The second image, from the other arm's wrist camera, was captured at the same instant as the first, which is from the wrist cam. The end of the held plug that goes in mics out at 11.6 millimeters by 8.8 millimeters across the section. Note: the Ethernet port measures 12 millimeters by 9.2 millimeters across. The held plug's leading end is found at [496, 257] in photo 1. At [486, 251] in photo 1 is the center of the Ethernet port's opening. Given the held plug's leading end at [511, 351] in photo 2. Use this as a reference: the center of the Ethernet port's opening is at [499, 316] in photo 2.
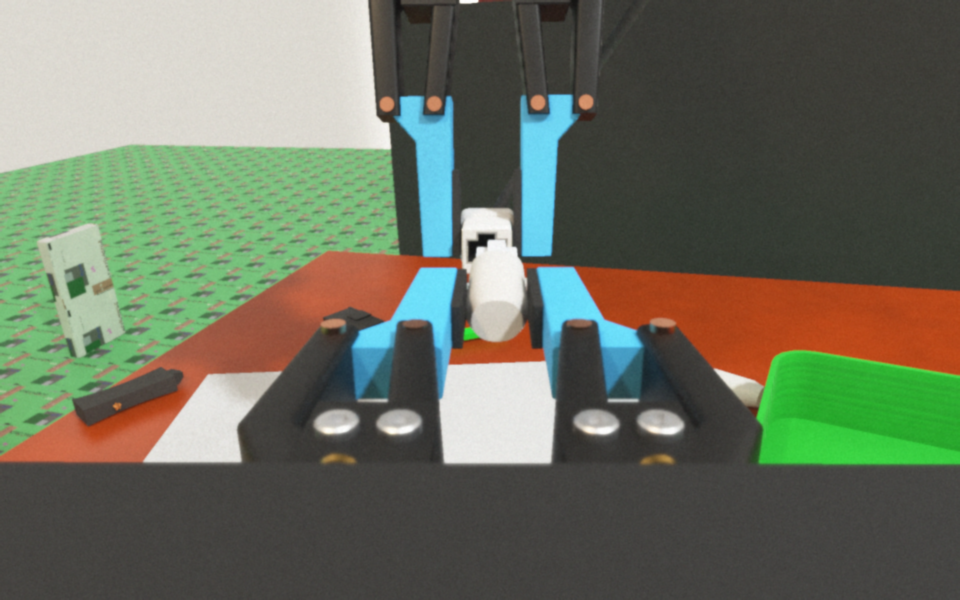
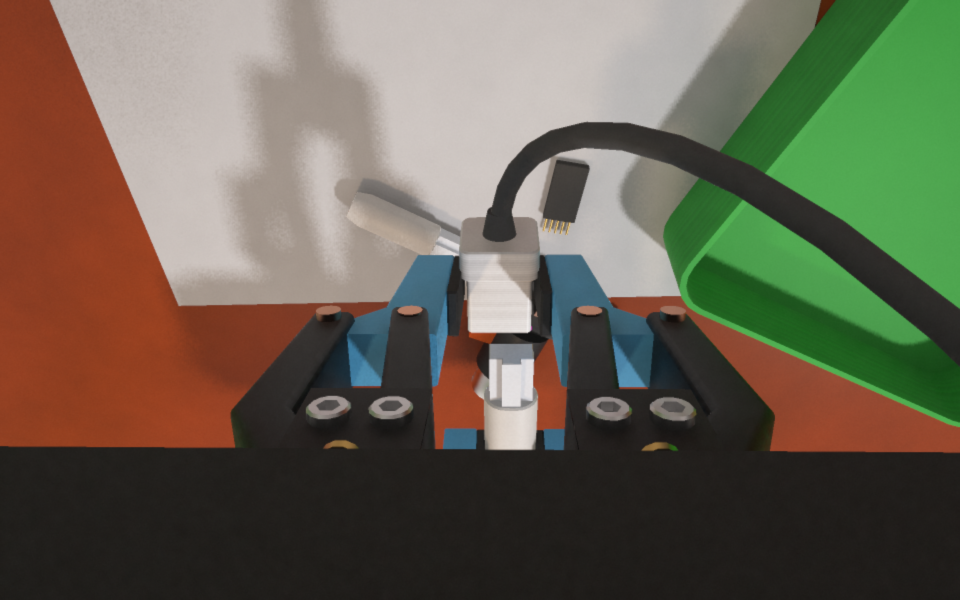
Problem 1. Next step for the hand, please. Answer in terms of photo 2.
Shift the held plug 3.2 mm left and 0.7 mm away from the camera. Then push it straight in.
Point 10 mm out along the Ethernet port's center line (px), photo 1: [486, 259]
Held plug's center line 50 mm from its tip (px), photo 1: [496, 315]
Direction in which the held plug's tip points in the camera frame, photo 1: [0.02, -0.33, 0.95]
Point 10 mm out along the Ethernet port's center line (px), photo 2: [499, 346]
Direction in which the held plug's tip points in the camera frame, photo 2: [-0.02, -0.83, -0.56]
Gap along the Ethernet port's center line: 10.9 mm
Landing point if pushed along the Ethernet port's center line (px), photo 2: [511, 317]
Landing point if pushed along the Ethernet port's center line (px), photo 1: [496, 248]
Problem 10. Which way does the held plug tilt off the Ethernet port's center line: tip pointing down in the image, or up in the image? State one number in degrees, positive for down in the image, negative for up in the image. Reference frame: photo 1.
0
